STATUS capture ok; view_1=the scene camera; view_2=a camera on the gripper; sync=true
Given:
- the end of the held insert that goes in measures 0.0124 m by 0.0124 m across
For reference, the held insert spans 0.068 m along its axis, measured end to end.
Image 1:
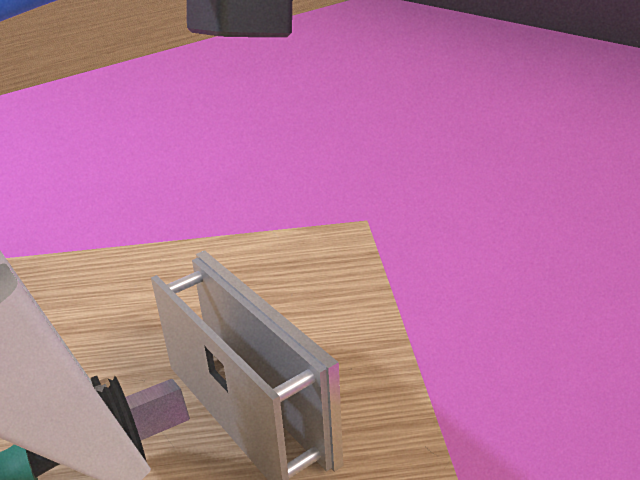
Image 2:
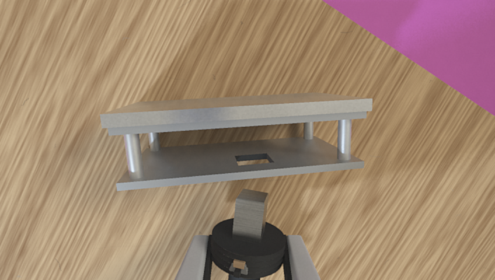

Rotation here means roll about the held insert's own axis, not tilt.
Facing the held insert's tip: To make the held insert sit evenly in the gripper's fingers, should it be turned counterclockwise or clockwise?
counterclockwise
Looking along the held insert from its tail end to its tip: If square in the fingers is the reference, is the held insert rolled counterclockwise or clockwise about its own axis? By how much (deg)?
counterclockwise, 12.7 deg
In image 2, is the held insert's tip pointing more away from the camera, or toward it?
toward
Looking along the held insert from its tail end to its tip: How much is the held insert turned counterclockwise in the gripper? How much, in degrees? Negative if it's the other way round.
12.7
